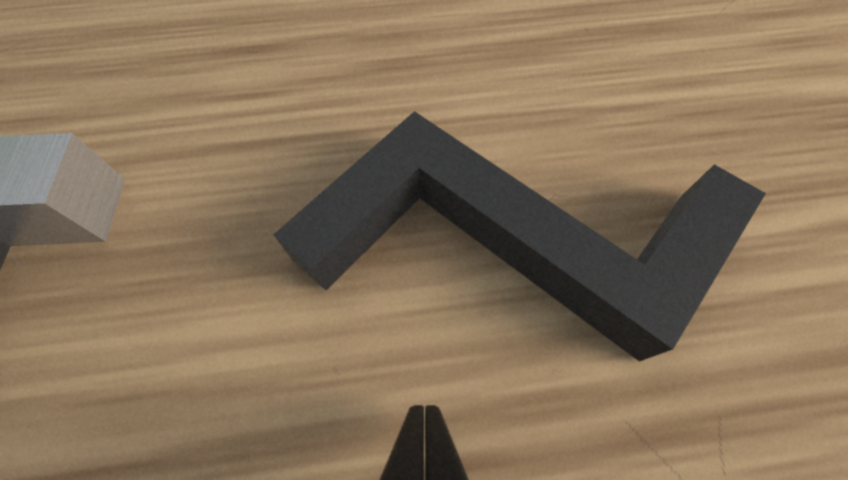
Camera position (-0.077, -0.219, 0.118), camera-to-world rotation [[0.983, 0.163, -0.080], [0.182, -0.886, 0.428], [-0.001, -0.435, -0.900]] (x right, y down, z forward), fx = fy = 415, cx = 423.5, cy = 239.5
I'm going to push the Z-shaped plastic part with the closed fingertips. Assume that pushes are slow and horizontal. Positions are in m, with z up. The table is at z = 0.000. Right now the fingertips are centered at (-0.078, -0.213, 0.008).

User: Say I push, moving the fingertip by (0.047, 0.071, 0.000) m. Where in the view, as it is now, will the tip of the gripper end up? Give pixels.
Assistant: (616, 199)

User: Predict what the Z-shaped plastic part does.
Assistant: It slides, and turns counterclockwise by about 30° (seen from above).

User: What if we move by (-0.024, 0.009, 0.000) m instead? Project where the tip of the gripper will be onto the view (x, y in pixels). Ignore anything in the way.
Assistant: (339, 359)

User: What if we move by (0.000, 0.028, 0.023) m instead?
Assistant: (447, 273)
